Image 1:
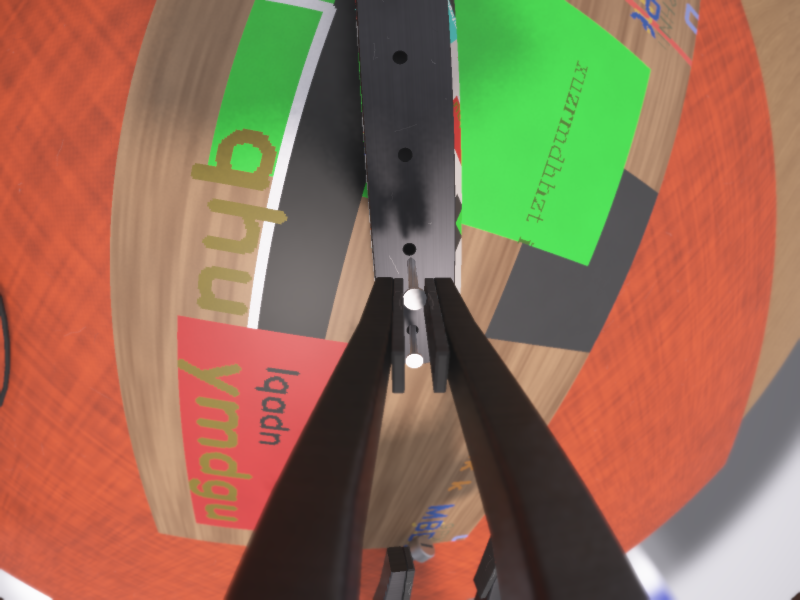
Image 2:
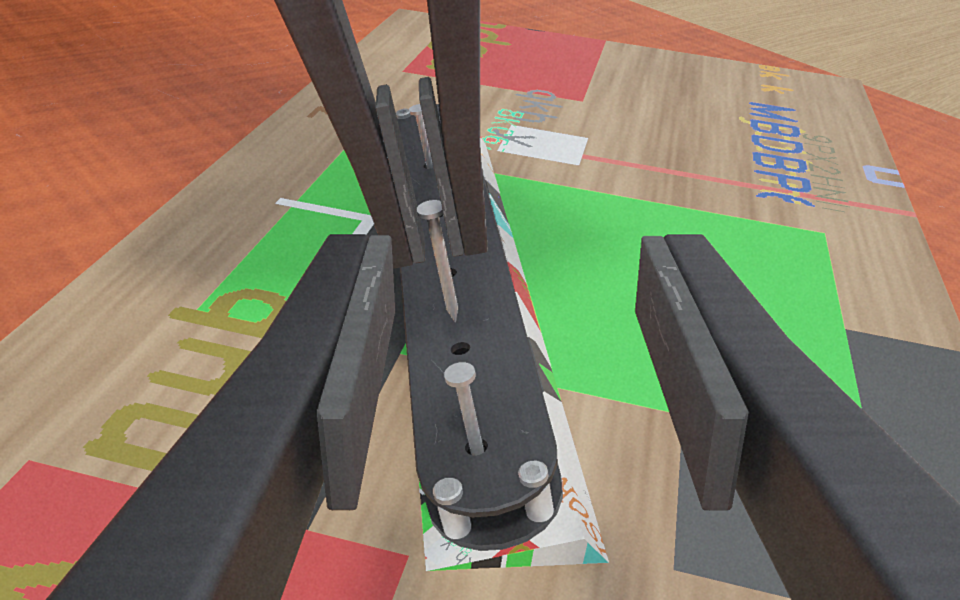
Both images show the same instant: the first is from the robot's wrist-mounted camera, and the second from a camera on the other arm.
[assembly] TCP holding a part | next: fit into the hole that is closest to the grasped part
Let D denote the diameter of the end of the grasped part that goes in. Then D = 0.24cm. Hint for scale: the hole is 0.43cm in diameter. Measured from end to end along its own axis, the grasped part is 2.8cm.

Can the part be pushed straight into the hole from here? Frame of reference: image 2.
Yes. It's lined up and straight, so push it straight in.
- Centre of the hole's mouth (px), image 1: [409, 249]
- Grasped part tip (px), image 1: [410, 257]
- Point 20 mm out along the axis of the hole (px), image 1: [411, 273]
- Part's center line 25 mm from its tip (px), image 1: [414, 294]
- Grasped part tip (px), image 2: [455, 321]
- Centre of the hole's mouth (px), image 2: [460, 348]
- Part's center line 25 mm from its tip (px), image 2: [433, 220]
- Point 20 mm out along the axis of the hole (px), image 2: [443, 272]
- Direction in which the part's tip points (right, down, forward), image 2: [0.15, 0.80, 0.58]
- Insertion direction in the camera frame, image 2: [0.16, 0.80, 0.58]
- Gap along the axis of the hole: 7.4 mm
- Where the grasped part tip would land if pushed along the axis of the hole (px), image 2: [461, 348]
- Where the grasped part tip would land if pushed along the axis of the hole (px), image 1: [410, 249]
